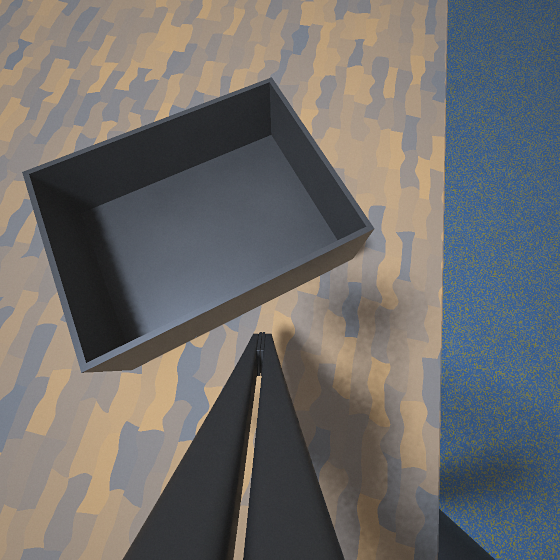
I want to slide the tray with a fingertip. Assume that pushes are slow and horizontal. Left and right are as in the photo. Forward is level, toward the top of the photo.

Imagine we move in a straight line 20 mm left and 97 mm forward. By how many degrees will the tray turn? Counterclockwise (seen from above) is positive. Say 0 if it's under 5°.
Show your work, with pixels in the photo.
The push goes from [262, 344] to [237, 204].
In the photo, it goes mostly up.
The center of mass is at [206, 225]. Projected to the push's height, it's at [195, 203].
The push's line passes right of the center of mass.
Pushing up, right of the center of mass, turns it counterclockwise.
Answer: 19
